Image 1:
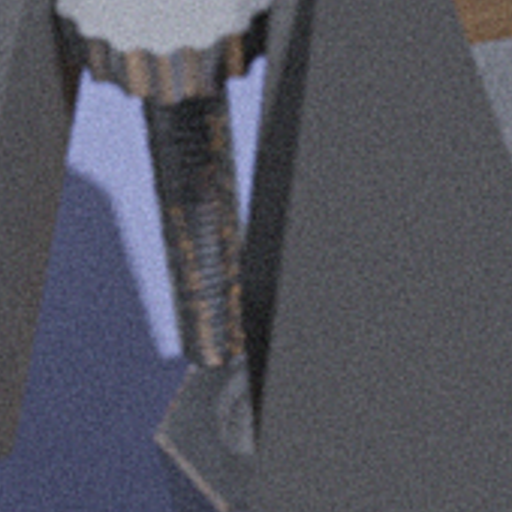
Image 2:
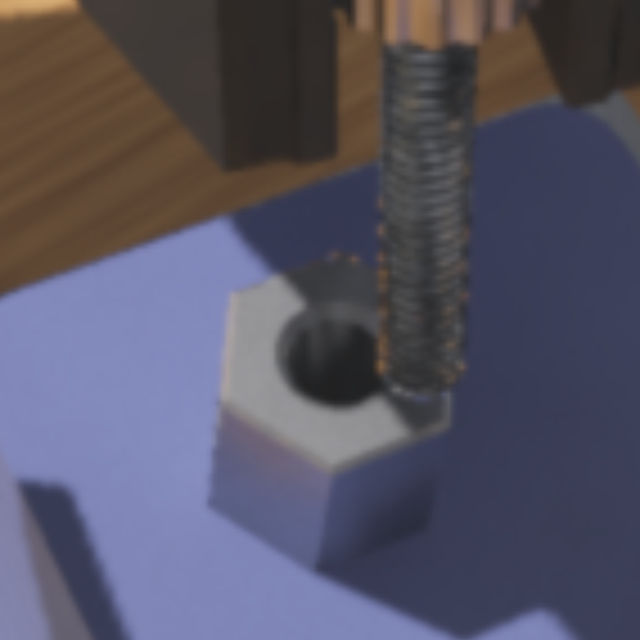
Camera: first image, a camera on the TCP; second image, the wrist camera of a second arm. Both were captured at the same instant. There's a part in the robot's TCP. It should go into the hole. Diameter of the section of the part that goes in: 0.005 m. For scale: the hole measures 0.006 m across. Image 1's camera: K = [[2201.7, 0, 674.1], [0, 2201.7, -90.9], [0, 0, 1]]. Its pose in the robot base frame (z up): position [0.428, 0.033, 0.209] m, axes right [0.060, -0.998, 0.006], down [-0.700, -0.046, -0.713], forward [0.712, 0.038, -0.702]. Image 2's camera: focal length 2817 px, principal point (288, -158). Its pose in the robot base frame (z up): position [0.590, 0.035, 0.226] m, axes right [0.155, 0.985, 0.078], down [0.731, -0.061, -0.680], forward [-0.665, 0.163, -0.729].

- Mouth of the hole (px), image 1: (274, 409)
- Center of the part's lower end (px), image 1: (215, 338)
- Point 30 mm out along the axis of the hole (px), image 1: (207, 102)
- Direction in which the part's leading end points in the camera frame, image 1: [-0.09, 0.66, 0.75]
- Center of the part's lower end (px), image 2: (421, 364)
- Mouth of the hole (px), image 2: (339, 355)
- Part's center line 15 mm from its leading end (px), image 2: (425, 198)
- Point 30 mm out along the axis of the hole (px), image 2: (393, 29)
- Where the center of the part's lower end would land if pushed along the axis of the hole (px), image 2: (415, 394)
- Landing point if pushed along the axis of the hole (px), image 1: (222, 365)
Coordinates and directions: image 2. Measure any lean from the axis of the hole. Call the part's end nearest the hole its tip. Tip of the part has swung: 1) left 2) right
2
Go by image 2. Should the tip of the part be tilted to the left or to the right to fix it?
The tip should be tilted to the left.
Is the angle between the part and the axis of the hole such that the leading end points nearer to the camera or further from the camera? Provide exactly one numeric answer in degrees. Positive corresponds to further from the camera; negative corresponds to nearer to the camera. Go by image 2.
-2
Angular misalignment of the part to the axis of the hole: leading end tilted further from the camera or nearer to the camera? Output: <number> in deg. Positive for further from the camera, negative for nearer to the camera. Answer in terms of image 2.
-2
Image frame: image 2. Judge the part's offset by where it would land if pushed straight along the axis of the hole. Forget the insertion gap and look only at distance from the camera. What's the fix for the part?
Move it away from the camera.
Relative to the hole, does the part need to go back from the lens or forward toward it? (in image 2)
Back from the lens, 1.5 mm.
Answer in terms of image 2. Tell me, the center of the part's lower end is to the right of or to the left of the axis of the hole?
Right
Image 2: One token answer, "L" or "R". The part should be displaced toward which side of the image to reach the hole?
L
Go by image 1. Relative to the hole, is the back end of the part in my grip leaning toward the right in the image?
Yes
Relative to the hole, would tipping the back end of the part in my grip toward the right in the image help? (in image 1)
No
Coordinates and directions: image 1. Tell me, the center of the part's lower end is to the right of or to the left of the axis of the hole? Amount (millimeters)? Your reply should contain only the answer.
2.6 mm left
